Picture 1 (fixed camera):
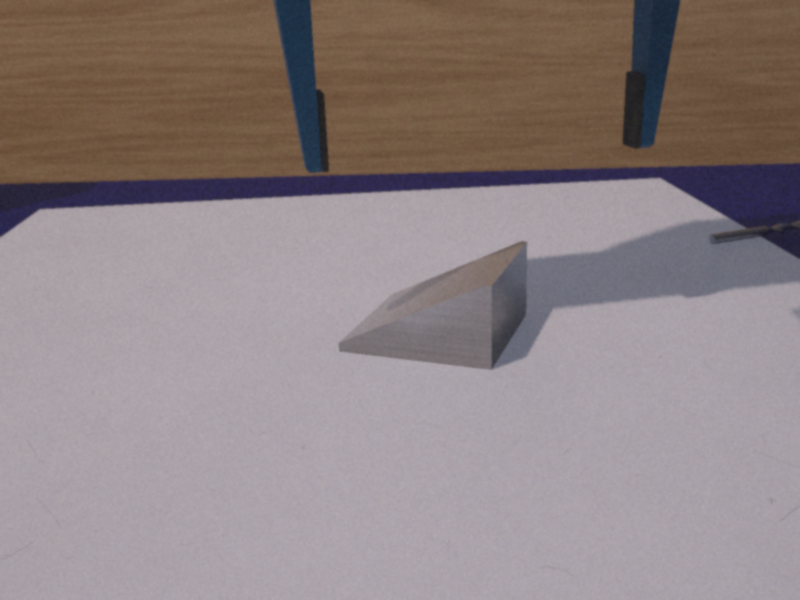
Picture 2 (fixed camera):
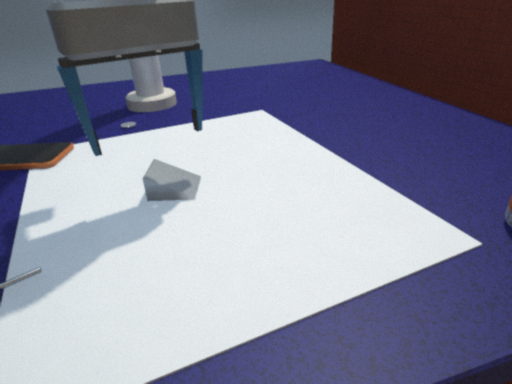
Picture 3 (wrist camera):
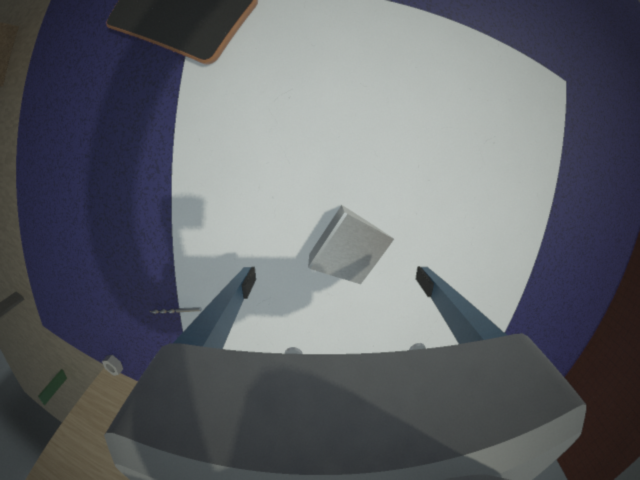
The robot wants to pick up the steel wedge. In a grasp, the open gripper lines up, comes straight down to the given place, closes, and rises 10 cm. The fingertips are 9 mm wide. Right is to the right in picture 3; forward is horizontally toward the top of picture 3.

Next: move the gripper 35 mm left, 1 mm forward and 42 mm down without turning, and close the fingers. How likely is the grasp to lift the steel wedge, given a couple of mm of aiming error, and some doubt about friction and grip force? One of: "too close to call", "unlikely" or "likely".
unlikely

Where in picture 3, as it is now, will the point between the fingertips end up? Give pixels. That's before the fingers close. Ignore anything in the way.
[286, 246]
